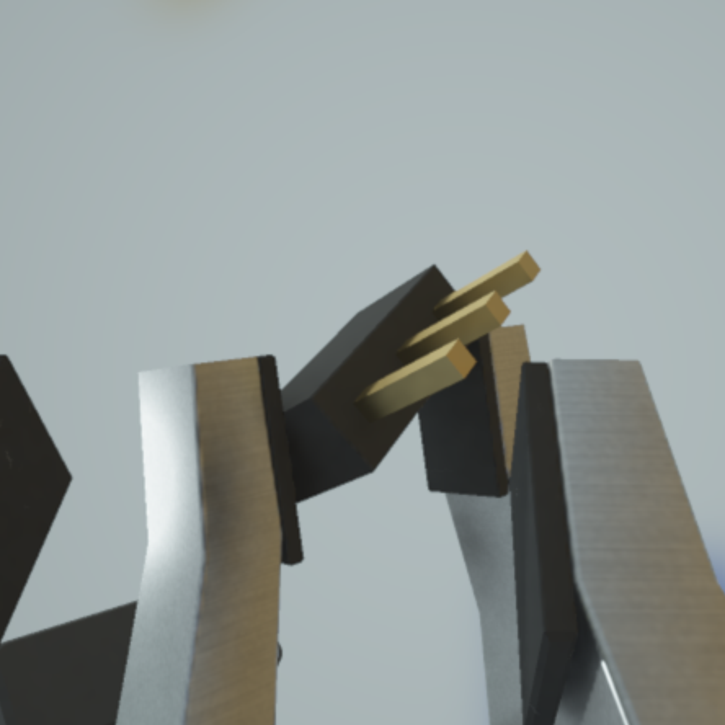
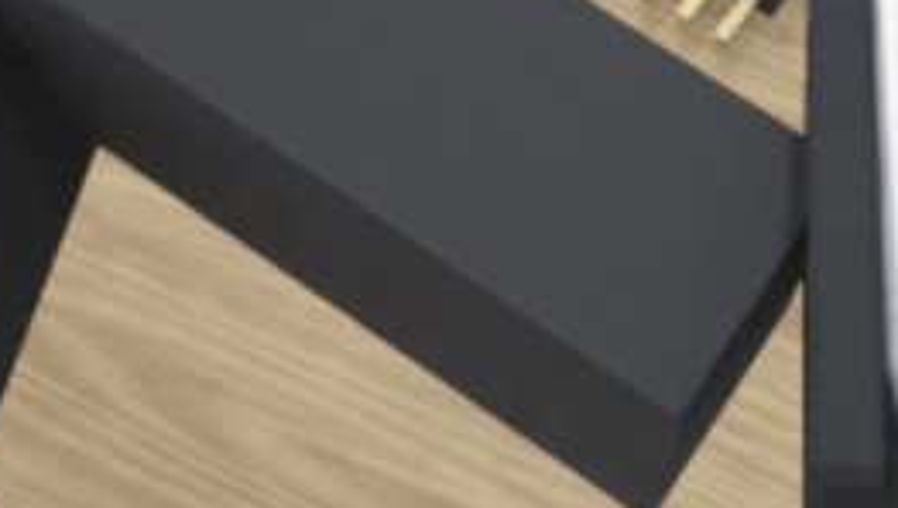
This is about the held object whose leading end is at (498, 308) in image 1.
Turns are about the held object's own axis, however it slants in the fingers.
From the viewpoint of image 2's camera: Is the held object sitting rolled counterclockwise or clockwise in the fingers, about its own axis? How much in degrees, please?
Clockwise, 31°
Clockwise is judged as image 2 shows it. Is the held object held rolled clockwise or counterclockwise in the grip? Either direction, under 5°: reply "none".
Clockwise
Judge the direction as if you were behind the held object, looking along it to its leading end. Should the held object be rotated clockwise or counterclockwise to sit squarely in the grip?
Counterclockwise
